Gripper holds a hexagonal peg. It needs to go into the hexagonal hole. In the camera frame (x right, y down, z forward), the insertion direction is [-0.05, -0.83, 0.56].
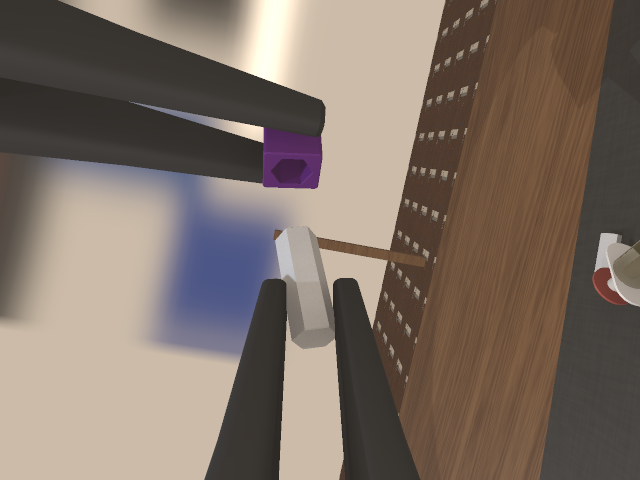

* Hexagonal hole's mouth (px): [291, 172]
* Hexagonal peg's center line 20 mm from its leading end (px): [307, 295]
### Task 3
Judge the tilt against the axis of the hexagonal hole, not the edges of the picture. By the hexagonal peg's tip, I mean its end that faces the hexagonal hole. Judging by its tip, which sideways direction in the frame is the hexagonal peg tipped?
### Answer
Left
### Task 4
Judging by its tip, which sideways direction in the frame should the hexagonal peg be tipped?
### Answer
Right
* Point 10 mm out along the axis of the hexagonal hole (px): [292, 197]
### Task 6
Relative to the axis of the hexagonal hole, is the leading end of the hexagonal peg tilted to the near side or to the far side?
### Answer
Far side
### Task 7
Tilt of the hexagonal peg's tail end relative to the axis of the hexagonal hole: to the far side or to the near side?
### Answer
Near side
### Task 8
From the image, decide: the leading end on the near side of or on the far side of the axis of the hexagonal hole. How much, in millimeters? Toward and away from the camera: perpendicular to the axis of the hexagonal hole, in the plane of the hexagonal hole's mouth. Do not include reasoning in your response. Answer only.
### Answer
4 mm to the far side
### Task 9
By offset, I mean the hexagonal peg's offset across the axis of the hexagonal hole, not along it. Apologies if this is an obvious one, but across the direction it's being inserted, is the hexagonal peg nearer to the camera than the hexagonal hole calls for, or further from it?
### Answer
further
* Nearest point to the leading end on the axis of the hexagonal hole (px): [293, 229]
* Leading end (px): [295, 237]
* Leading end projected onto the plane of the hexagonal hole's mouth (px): [294, 181]
